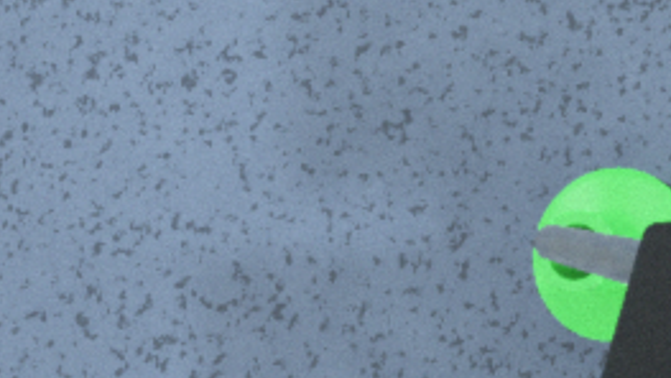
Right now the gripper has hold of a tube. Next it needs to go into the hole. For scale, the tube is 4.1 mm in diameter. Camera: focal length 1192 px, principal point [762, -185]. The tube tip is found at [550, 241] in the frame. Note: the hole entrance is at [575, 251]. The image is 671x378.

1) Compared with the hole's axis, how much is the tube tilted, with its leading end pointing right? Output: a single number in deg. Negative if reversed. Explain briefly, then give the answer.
Leading end at [550, 241]
30 mm back along its center line: [608, 255]
If it were straight, that would be at [487, 238]
The difference has a component of 116.3 px right
At about 9.85 px/mm, that's 116.3 / 9.85 = 11.8 mm
Its back end leans asin(11.8 / 30) = 23° that way, so its leading end points left
Final answer: -23
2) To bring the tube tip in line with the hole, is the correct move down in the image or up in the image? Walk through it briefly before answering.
Leading end at [550, 241], hole at [575, 251]
Gap along the axis ≈ 28.1 mm
Pushed straight in, it lands at [591, 244]
Its miss has a component of 7.6 px up in the image
Scale that way ≈ 7.32 px/mm
Offset = 7.6 / 7.32 = 1.0 mm
Final answer: down
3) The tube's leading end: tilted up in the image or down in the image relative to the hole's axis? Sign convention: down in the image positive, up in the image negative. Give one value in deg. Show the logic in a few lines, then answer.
Leading end at [550, 241]
30 mm back along its center line: [608, 255]
If it were straight, that would be at [487, 238]
The difference has a component of 17.5 px down in the image
At about 10.59 px/mm, that's 17.5 / 10.59 = 1.7 mm
Its back end leans asin(1.7 / 30) = 3° that way, so its leading end points up in the image
Final answer: -3
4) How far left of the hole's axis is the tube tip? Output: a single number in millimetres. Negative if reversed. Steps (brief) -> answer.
Leading end at [550, 241], hole at [575, 251]
Gap along the axis ≈ 28.1 mm
Pushed straight in, it lands at [591, 244]
Its miss has a component of 15.4 px right
Scale that way ≈ 6.81 px/mm
Offset = 15.4 / 6.81 = 2.3 mm
Final answer: -2.3
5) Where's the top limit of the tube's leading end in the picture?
[551, 224]
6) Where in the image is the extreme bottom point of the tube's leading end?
[549, 259]
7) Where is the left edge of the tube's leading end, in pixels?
[534, 242]
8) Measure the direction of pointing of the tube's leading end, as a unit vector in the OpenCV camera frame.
[-0.35, 0.27, 0.89]
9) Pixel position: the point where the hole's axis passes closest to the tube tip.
[531, 250]
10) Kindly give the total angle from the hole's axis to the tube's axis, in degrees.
23
